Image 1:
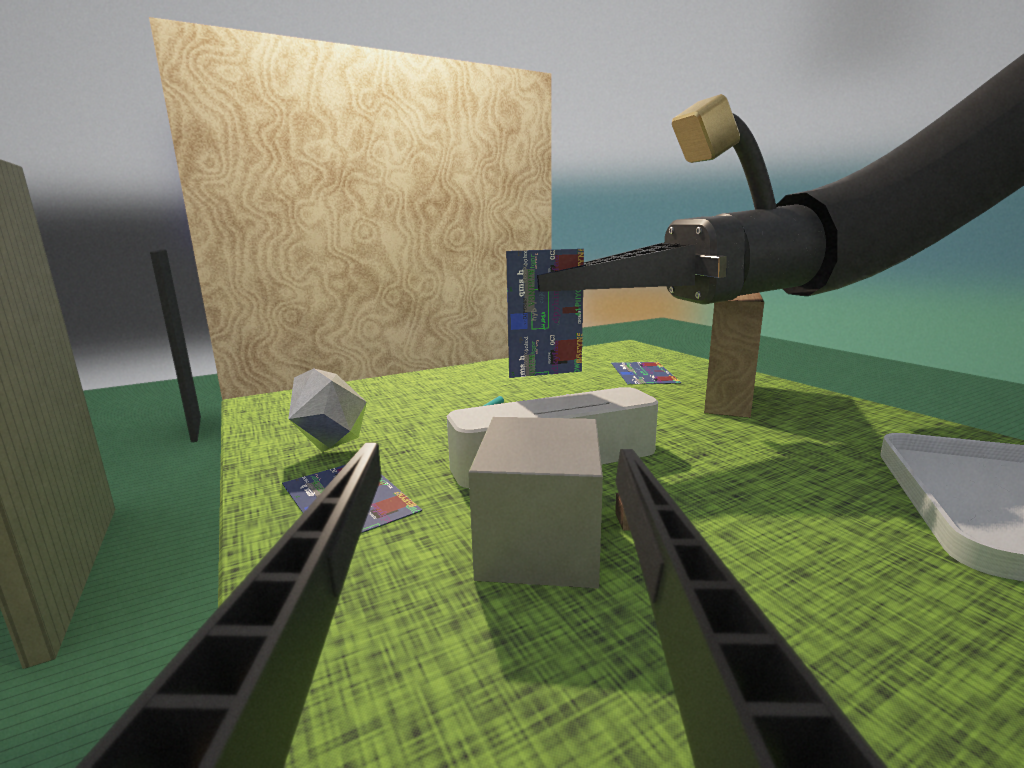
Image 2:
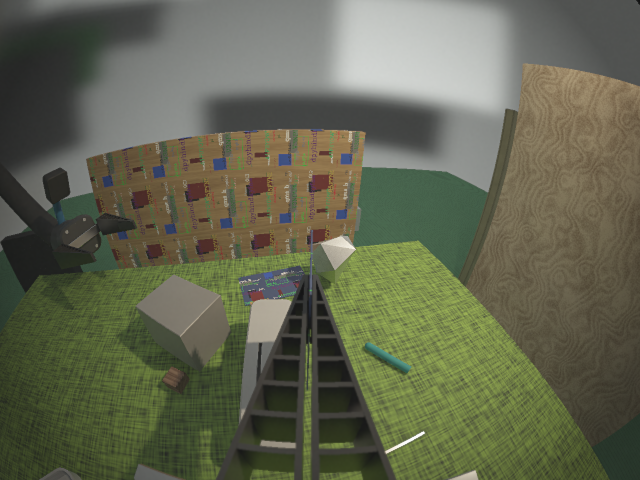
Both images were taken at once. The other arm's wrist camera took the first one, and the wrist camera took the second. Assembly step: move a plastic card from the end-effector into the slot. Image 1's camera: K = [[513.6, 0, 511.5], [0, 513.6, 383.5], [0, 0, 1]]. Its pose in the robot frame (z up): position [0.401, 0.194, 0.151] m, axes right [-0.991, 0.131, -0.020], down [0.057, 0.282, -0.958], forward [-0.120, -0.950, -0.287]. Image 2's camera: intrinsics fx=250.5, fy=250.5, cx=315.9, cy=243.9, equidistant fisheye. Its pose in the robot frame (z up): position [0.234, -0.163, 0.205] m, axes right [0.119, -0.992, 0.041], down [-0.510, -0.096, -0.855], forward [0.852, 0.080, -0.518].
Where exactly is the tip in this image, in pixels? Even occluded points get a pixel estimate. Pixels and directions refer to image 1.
[545, 374]
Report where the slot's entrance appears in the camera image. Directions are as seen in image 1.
[573, 408]
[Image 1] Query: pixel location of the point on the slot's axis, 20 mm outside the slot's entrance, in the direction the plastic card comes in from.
[573, 378]
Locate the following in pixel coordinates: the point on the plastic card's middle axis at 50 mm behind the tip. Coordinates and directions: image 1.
[545, 304]
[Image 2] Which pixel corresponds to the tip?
[307, 356]
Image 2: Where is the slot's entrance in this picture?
[258, 371]
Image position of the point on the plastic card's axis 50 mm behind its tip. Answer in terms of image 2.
[309, 308]
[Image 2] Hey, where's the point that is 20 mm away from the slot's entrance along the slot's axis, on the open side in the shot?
[254, 357]
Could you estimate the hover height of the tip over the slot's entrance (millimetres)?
14 mm
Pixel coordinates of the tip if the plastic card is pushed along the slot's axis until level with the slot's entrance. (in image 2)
[307, 366]
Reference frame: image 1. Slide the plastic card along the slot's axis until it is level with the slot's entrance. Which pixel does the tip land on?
[545, 393]
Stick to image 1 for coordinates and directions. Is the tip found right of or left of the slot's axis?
Left
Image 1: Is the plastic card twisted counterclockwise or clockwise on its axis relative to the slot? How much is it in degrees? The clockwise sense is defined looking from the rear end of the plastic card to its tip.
Clockwise, 5°
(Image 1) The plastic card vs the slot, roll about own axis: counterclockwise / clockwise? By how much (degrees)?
Clockwise, 5°
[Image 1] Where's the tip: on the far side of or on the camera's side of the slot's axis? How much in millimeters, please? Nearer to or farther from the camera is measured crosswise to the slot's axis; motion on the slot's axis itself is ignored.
Far side, 31 mm
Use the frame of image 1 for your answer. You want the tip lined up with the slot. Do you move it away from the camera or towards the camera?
Towards
